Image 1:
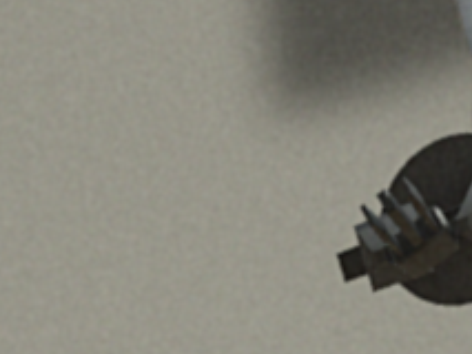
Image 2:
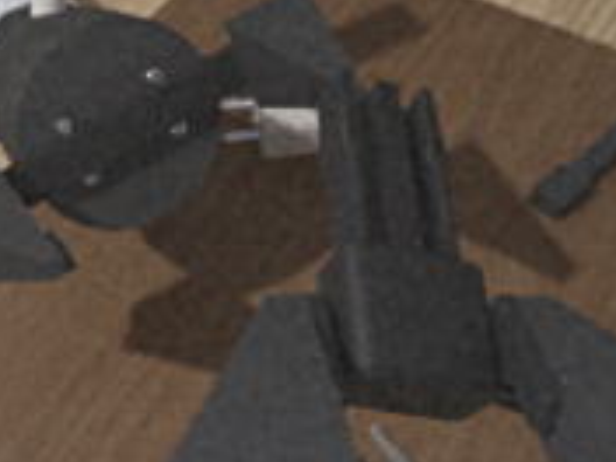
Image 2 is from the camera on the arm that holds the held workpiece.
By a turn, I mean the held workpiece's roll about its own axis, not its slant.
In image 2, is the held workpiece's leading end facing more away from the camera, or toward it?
Away
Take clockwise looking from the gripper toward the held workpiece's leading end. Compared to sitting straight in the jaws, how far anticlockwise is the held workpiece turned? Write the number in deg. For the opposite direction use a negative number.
-18
